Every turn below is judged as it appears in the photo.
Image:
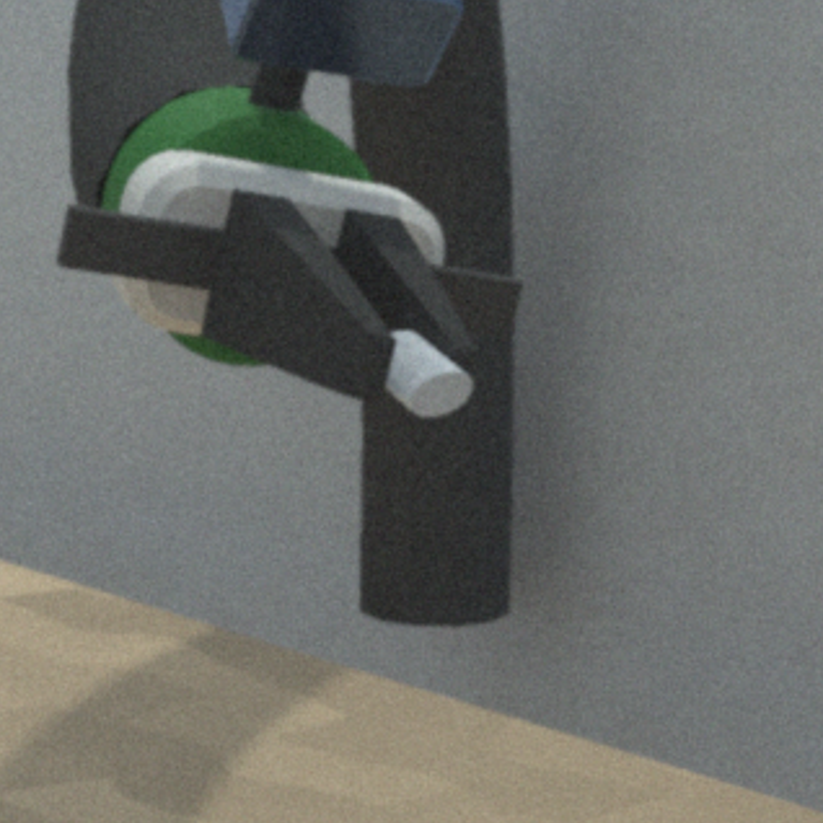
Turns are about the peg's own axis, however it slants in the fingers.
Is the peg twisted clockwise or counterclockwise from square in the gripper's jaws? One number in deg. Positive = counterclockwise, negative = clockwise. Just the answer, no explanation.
+30.2

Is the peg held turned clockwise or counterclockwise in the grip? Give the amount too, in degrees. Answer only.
30.2° counterclockwise
